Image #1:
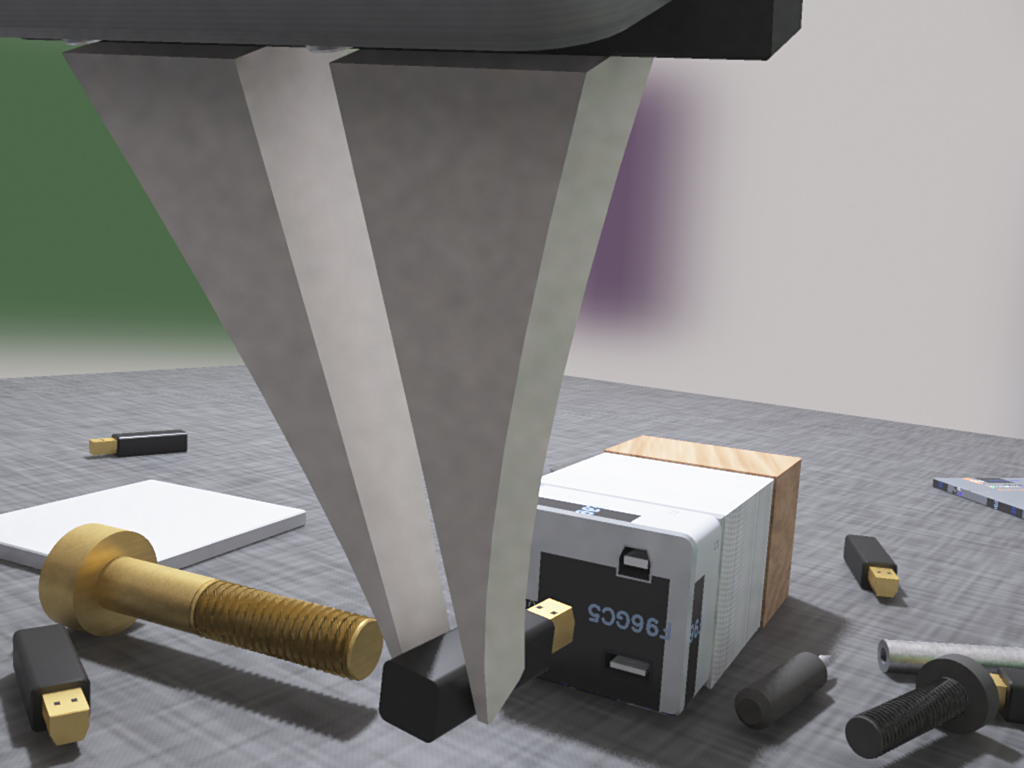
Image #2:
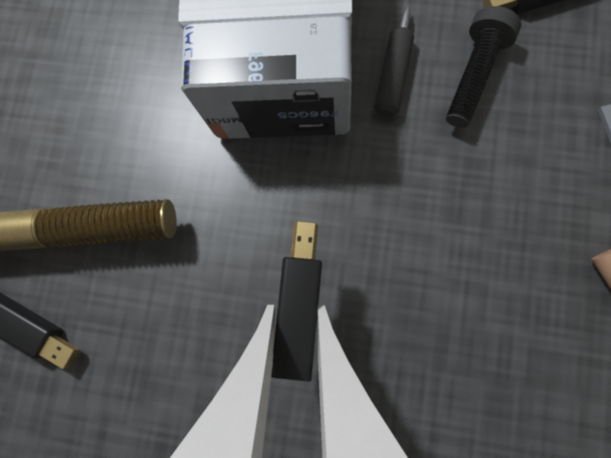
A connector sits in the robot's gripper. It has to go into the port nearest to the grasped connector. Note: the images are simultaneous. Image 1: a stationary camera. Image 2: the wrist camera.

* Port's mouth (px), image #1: (634, 563)
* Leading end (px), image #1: (558, 618)
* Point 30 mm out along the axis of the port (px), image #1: (586, 596)
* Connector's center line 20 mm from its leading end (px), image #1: (505, 648)
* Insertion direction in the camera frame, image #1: [0.47, -0.08, 0.88]
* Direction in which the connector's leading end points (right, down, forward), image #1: [0.56, -0.08, 0.82]
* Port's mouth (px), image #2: (305, 95)
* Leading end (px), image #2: (306, 223)
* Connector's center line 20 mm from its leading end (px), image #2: (300, 284)
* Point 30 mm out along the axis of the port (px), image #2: (306, 179)
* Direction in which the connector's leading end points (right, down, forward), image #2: [0.10, -0.98, 0.16]
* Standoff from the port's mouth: 44.7 mm
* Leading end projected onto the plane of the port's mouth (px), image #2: (305, 96)
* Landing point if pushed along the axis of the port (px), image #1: (634, 565)
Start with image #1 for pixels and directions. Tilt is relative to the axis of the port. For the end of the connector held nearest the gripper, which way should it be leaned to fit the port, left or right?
right
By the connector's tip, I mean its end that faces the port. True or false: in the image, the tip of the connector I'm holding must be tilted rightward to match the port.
False
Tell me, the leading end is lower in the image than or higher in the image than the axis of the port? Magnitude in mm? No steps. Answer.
0.6 mm lower
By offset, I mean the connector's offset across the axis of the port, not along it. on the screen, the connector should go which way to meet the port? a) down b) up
b
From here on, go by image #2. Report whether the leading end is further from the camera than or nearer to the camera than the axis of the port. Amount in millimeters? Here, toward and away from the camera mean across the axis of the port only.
0.6 mm further
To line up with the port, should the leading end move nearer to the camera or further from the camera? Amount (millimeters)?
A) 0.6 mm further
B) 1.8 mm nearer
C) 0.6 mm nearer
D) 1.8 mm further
C
